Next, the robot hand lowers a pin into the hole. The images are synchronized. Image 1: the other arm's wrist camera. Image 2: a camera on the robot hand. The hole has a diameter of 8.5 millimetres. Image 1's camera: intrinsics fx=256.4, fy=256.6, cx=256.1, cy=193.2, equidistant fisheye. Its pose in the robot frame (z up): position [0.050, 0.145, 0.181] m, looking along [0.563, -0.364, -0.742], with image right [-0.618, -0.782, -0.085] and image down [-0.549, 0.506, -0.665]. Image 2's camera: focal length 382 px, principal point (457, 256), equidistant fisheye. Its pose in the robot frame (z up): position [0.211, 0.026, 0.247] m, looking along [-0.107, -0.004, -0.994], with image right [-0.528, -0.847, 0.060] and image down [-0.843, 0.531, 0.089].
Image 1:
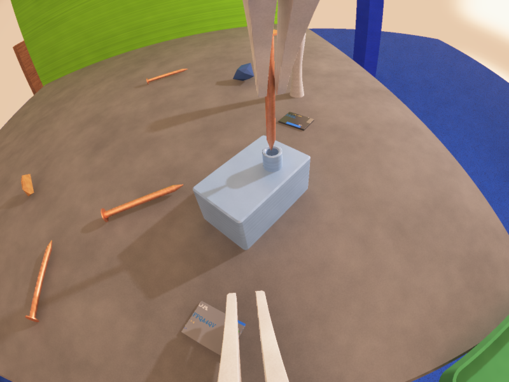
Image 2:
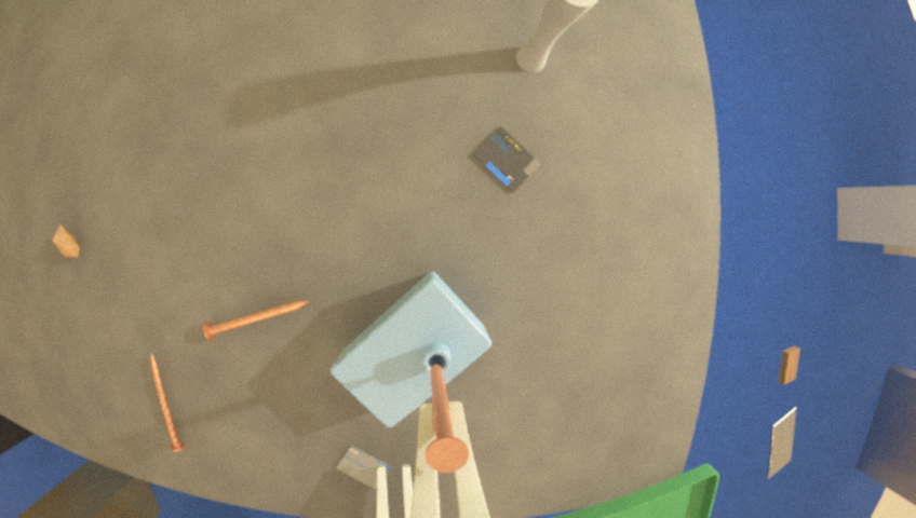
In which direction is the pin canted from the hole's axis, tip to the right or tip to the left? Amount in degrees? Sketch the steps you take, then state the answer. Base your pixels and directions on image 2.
Tip at (435, 364)
50 mm back along its center line: (441, 413)
If it were straight, that would be at (436, 414)
The difference has a component of 5.0 px to the right
At about 2.83 px/mm, that's 5.0 / 2.83 = 1.8 mm
Its rear end leans asin(1.8 / 50) = 2° that way, so its tip points to the left
Answer: left, 2°
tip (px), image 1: (271, 149)
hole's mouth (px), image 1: (272, 150)
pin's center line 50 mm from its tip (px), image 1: (269, 79)
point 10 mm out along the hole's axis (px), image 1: (271, 138)
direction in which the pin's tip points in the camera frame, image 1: [0.05, 0.68, 0.73]
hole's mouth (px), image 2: (436, 363)
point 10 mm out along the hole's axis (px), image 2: (436, 371)
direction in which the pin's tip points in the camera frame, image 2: [-0.10, -0.08, 0.99]
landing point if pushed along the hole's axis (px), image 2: (435, 363)
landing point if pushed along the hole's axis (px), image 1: (271, 151)
